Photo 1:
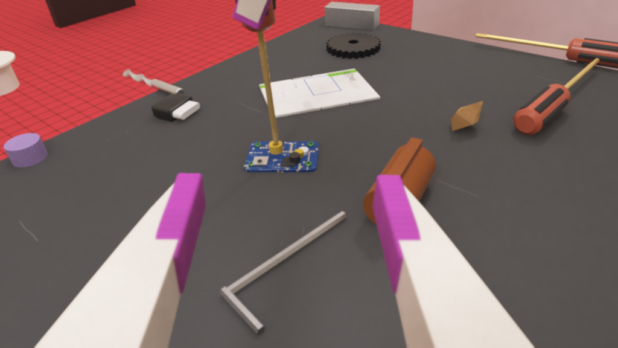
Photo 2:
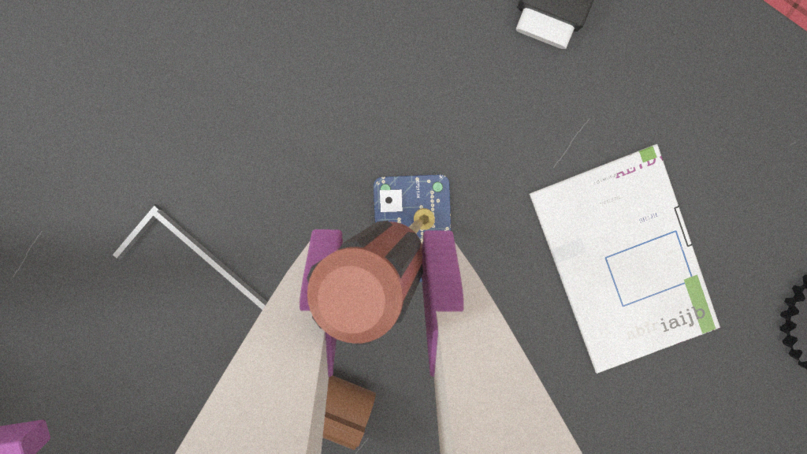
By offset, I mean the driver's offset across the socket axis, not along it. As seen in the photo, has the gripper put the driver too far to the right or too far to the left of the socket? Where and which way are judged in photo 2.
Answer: It has put it too far to the left.
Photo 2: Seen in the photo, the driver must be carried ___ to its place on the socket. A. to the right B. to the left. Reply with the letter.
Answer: A
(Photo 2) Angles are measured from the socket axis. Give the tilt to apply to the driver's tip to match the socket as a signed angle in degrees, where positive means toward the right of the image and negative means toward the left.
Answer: -6°
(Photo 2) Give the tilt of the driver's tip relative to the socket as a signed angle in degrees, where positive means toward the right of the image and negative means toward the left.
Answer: +6°
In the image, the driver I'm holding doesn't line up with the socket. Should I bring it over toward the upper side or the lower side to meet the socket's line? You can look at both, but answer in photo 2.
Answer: upper
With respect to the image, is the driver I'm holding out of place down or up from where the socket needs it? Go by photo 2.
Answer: down
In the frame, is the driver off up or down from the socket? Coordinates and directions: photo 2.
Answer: down
